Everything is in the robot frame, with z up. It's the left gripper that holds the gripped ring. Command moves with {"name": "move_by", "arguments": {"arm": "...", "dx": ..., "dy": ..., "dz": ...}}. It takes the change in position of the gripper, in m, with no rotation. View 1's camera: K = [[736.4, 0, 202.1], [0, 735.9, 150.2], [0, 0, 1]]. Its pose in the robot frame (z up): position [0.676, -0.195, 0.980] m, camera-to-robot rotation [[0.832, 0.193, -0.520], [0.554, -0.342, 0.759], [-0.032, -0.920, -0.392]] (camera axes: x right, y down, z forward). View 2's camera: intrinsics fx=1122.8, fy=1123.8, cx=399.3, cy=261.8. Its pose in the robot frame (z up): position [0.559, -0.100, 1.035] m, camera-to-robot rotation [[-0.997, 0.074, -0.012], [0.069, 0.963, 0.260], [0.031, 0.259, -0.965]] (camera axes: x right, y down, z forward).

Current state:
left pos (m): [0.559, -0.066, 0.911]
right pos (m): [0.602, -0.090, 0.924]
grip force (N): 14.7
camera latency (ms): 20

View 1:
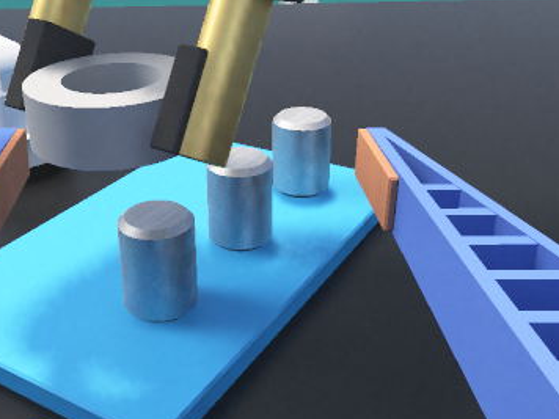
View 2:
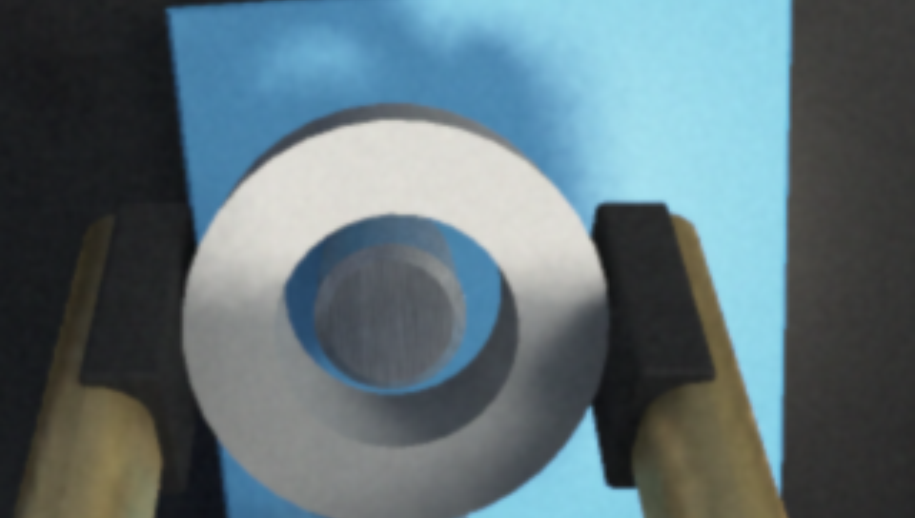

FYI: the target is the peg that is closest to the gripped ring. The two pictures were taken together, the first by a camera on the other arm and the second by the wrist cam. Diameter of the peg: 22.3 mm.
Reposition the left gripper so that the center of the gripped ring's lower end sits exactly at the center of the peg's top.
{"name": "move_by", "arguments": {"arm": "left", "dx": 0.001, "dy": 0.013, "dz": -0.029}}
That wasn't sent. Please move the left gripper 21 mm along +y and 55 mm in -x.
{"name": "move_by", "arguments": {"arm": "left", "dx": -0.055, "dy": 0.021, "dz": 0.000}}
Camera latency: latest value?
20 ms
